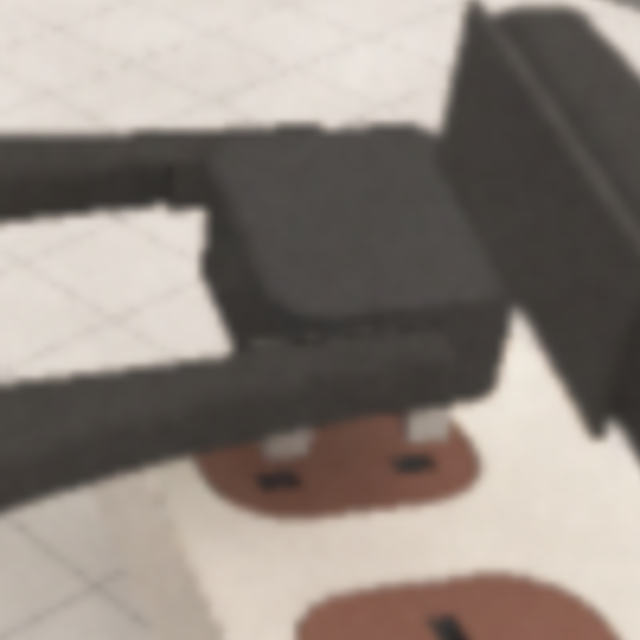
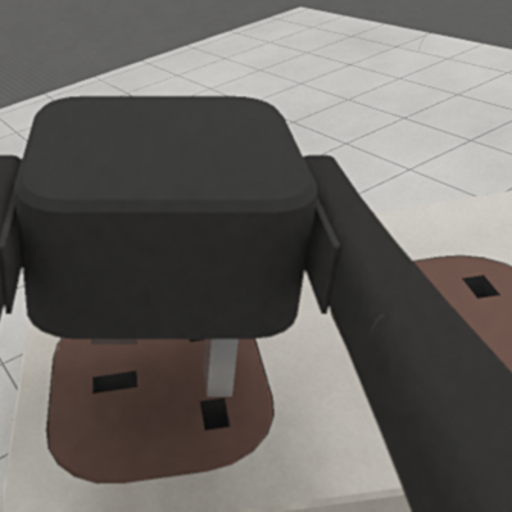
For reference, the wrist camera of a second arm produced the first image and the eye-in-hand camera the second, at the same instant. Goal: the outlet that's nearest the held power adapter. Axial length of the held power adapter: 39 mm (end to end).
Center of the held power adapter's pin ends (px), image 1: (331,397)
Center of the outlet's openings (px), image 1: (323,436)
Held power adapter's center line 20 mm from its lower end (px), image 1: (346,303)
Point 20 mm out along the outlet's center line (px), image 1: (332,331)
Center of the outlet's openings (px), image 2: (154,376)
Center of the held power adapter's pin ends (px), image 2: (156,338)
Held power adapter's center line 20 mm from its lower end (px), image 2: (159,245)
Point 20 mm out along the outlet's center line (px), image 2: (137,288)
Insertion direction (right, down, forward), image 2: [0.17, 0.86, 0.48]
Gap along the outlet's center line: 9 mm
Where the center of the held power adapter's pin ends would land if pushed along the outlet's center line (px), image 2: (163,374)
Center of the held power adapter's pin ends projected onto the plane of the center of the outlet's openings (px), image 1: (327,442)
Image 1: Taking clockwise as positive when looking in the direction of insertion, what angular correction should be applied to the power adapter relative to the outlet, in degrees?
-1.9°
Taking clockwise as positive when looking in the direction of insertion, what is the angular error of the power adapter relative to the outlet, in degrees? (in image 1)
1.9°
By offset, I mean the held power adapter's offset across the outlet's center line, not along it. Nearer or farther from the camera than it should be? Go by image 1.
nearer
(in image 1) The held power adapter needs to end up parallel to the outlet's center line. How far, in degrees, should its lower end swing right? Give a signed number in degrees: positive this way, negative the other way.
2.4
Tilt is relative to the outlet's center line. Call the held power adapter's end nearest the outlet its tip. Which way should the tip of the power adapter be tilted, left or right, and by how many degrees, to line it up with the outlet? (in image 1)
Right, 2.4 degrees
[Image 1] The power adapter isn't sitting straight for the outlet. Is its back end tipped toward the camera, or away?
Toward
